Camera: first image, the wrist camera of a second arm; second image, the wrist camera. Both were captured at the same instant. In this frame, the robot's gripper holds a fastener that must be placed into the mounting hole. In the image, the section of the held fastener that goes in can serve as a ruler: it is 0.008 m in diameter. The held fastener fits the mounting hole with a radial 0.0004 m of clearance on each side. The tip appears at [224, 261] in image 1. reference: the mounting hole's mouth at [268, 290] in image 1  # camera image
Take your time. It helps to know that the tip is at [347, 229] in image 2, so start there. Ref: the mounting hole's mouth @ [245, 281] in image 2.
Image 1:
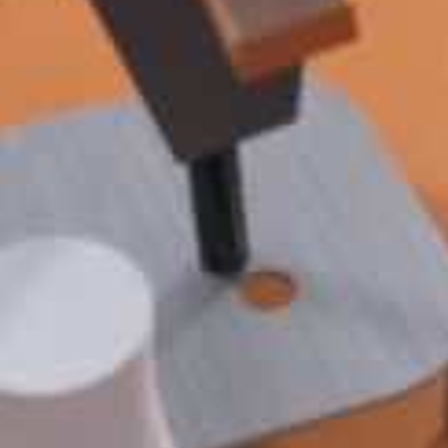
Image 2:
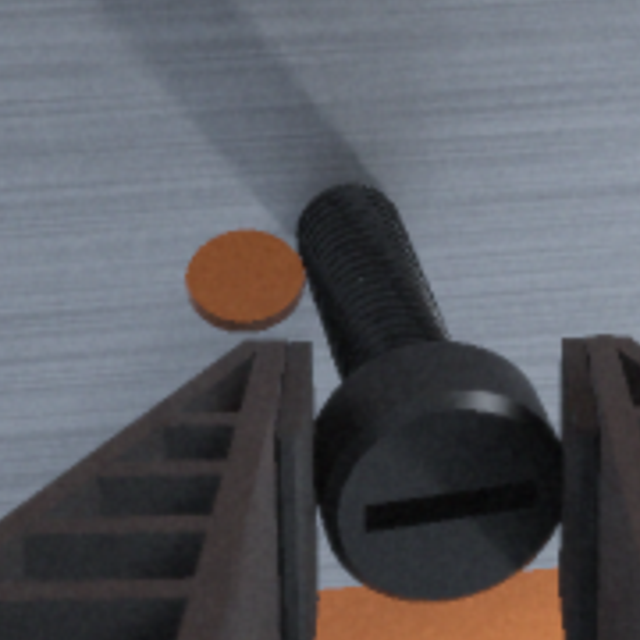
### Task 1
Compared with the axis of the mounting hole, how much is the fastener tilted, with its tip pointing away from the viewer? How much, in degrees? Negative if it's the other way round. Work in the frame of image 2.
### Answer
0.8

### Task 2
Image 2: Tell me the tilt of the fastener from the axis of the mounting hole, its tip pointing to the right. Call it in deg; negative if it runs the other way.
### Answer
-6.2

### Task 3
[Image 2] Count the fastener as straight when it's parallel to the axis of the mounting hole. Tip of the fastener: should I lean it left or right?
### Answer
Right.

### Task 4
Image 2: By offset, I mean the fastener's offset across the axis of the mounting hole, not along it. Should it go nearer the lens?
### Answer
No

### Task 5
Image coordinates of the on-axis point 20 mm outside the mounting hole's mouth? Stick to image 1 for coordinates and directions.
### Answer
[264, 192]

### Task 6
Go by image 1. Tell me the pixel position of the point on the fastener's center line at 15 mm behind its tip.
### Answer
[215, 182]

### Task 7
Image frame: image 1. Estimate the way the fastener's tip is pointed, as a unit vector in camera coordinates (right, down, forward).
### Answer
[0.07, 0.74, 0.67]

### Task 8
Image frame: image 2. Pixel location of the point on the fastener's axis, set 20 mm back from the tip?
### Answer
[397, 364]

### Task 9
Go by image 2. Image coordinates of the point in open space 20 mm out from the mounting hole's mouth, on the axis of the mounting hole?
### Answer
[251, 429]

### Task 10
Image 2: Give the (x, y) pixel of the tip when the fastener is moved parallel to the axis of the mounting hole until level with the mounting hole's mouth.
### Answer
[346, 225]

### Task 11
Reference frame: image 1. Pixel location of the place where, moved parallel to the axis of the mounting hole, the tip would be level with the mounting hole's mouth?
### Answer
[224, 263]

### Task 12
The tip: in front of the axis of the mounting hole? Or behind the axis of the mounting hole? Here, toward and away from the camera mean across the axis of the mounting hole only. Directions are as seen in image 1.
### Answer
Behind

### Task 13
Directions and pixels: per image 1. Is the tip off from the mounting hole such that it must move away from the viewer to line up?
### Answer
No
